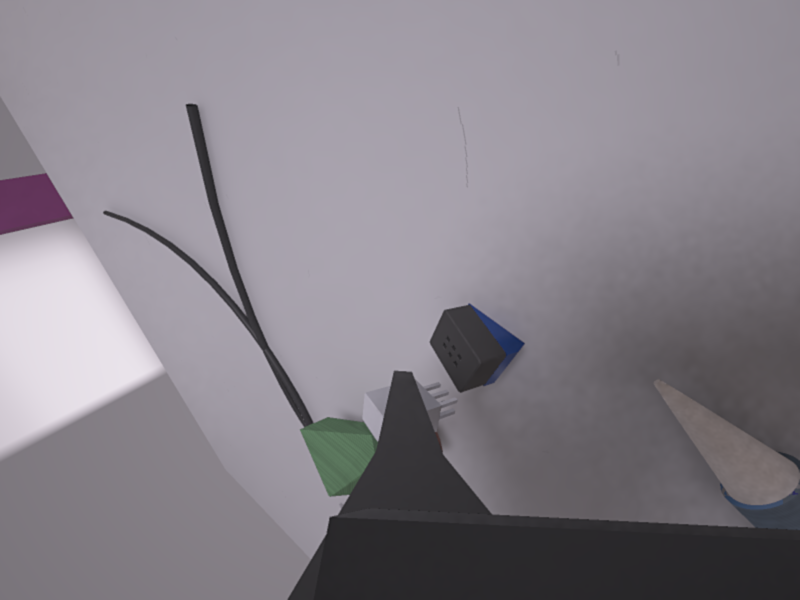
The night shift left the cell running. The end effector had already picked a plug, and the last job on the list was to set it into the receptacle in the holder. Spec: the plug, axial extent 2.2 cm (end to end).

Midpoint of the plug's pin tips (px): [446, 397]
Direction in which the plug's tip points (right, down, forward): [0.85, -0.11, 0.52]
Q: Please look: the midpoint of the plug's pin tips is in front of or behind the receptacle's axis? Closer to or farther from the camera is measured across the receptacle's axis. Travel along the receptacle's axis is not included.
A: In front
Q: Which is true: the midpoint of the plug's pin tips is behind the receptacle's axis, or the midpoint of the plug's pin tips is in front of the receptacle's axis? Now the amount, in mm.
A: 9.4 mm in front
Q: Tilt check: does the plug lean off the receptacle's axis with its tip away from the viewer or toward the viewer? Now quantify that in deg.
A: 5 degrees away
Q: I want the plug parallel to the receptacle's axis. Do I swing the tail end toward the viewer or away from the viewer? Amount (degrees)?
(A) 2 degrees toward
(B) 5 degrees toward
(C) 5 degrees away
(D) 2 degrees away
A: C
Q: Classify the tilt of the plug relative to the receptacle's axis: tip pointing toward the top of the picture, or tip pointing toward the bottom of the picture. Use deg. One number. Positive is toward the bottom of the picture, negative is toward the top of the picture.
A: +1
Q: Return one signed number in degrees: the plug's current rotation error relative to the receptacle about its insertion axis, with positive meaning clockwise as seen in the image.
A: -23
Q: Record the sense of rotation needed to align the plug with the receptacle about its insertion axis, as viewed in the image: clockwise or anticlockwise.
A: clockwise
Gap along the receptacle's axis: 12.1 mm
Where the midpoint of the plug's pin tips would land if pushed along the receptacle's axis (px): [481, 385]
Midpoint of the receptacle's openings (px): [451, 351]
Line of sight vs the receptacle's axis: 57 degrees
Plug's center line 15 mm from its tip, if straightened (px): [396, 414]
